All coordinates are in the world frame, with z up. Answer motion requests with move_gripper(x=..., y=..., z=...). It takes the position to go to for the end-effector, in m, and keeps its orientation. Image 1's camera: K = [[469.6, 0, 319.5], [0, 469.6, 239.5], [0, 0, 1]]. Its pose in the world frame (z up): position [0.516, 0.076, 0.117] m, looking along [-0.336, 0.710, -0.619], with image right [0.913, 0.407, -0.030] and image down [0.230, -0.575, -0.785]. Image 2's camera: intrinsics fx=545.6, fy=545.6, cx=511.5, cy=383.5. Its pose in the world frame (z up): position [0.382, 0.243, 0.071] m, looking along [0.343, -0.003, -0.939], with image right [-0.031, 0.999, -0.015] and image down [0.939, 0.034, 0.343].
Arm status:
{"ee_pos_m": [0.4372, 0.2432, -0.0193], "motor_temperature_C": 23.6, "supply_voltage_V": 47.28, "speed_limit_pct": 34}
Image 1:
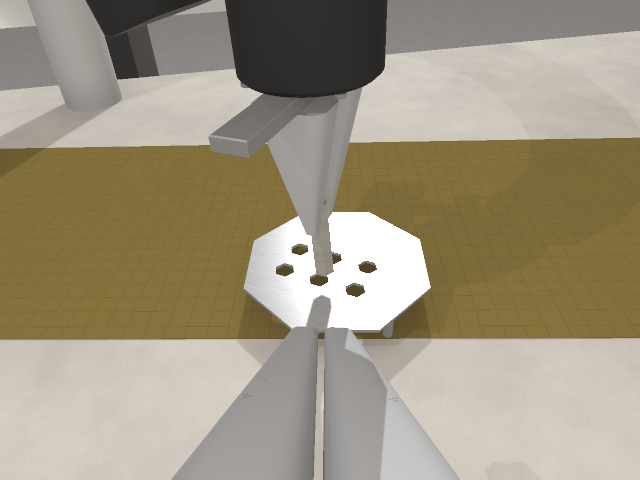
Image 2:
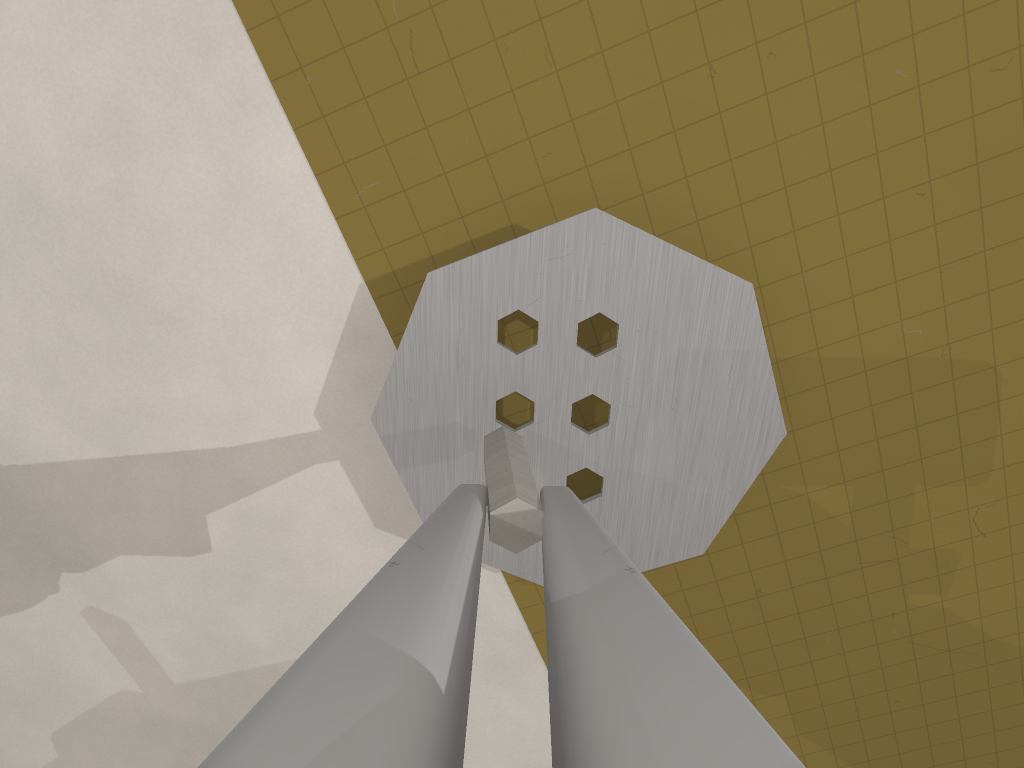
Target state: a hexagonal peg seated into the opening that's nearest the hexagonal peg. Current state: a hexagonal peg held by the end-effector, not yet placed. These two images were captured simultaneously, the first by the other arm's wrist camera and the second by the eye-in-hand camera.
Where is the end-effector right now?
[0.4372, 0.2432, -0.0193]
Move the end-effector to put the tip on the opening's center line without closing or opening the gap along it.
move_gripper(x=0.4325, y=0.2459, z=-0.0193)
